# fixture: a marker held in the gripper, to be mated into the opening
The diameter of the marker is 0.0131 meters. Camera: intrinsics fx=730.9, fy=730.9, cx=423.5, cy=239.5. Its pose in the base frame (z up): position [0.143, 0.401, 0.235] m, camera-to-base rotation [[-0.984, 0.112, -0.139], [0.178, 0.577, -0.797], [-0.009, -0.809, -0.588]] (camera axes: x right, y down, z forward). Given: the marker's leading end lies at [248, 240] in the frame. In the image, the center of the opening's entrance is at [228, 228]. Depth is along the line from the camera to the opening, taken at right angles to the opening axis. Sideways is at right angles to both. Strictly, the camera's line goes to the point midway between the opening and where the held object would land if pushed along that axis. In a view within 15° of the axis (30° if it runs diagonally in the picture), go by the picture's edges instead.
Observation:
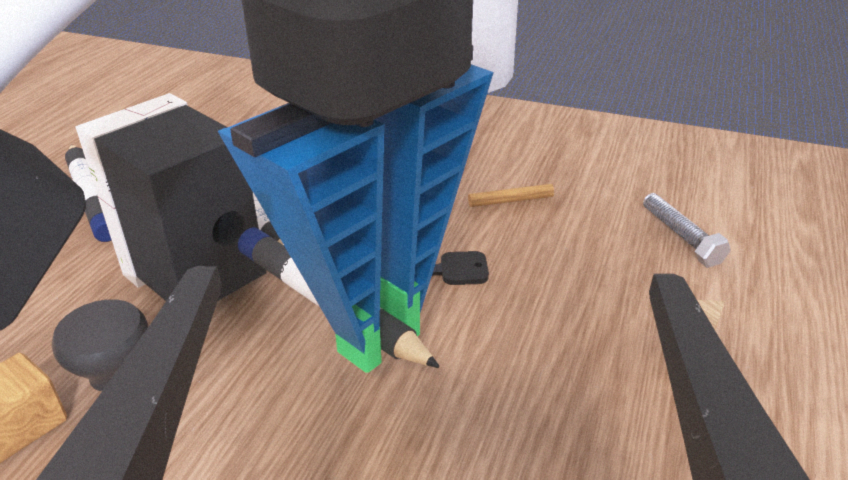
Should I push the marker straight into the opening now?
Yes. It's lined up and straight, so slide it straight in.
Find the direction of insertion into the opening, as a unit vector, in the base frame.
[0.59, -0.80, 0.00]
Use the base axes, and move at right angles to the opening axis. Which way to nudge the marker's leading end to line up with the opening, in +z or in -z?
-z
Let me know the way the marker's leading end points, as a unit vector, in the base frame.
[0.60, -0.80, 0.00]
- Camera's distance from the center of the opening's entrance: 34.8 cm
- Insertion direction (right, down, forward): [-0.73, -0.40, 0.56]
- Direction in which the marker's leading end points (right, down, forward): [-0.73, -0.40, 0.56]
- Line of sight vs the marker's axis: 45 degrees
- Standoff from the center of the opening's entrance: 15.6 mm
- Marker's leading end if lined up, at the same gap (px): [248, 242]
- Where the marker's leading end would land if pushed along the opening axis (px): [228, 226]
